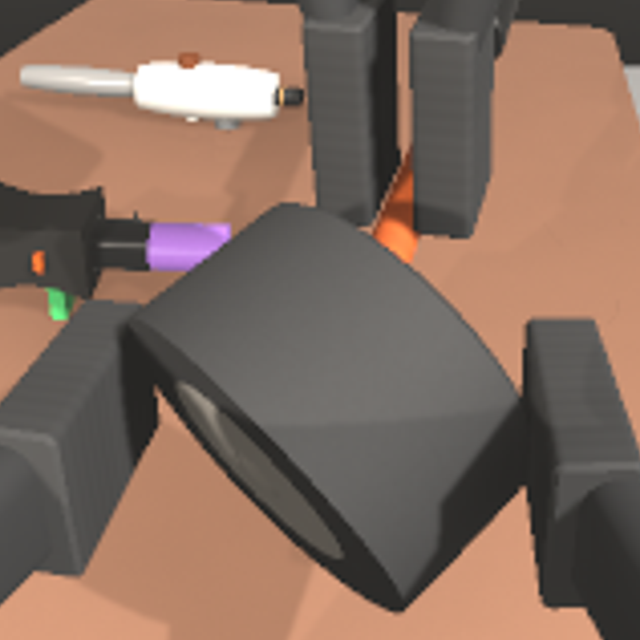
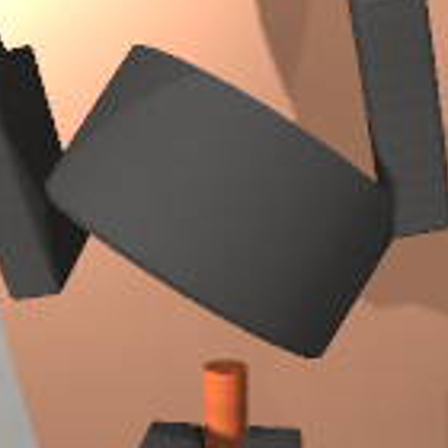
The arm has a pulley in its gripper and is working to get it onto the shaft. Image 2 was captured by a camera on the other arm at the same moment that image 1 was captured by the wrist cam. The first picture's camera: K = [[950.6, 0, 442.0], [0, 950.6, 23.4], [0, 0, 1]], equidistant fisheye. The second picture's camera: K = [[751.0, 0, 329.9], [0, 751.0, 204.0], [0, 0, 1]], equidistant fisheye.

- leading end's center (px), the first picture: (394, 348)
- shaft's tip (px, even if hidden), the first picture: (377, 282)
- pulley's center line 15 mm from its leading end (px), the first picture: (294, 439)
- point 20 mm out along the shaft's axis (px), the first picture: (328, 403)
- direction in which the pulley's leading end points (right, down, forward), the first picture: [0.66, -0.49, 0.56]
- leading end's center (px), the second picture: (180, 274)
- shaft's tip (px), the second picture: (226, 366)
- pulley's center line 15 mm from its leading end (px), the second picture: (243, 173)
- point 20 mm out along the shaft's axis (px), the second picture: (226, 215)
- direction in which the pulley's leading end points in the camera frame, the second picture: [-0.52, 0.85, -0.10]
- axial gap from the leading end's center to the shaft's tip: 1.27 cm
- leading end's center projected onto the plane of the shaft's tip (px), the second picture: (182, 370)
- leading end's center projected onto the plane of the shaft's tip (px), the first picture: (420, 273)
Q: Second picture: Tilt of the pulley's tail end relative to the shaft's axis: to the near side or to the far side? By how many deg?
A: 7.1 degrees to the far side
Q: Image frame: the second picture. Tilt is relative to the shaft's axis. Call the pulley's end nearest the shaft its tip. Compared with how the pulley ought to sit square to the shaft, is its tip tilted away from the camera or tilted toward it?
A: Toward it
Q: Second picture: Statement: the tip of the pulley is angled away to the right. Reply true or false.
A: false
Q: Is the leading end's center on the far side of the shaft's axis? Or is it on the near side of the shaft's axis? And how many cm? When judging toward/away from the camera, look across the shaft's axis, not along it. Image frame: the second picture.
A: 0.16 cm to the near side
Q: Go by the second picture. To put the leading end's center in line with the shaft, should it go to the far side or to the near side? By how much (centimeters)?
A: 0.16 cm to the far side
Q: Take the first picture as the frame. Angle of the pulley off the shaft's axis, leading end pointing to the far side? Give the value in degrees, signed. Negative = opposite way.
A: -20.6
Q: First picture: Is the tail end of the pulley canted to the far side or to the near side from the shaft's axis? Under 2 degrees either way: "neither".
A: far side
